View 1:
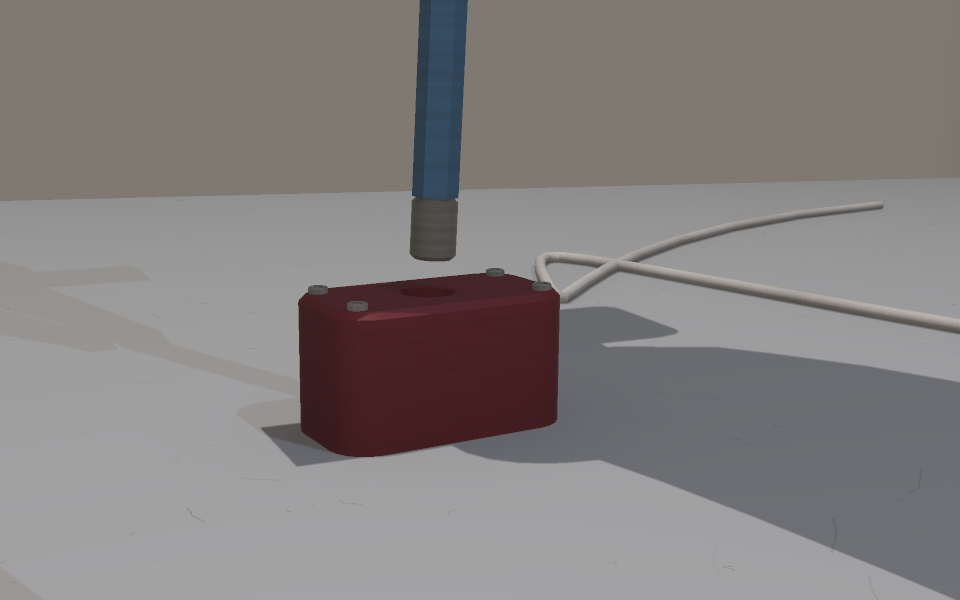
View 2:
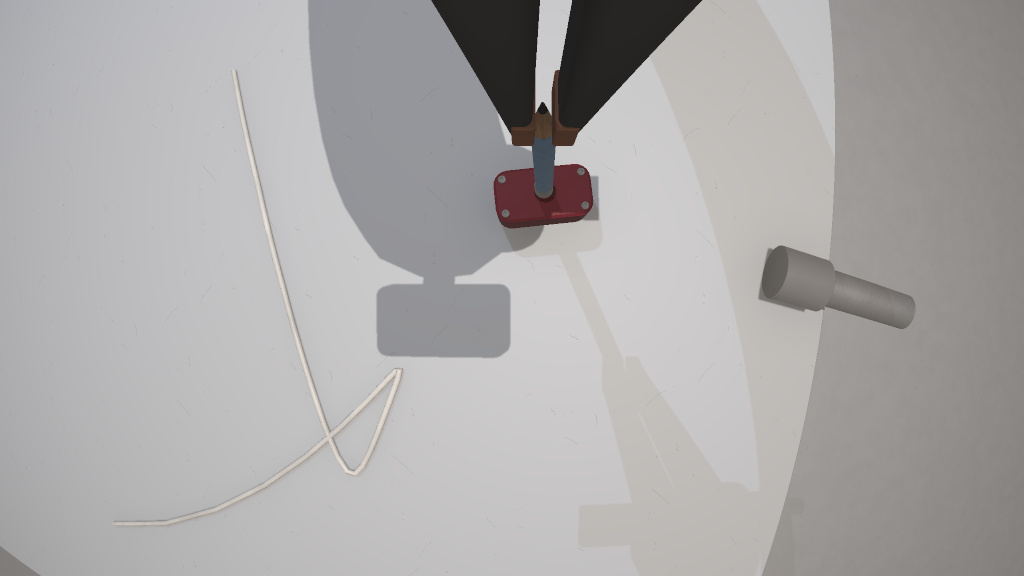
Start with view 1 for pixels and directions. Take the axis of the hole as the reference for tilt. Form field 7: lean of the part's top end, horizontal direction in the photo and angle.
Right, 2°
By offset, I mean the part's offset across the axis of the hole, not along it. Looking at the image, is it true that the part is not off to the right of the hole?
No
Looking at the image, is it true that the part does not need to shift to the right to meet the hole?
Yes
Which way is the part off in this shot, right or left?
It's off to the right.
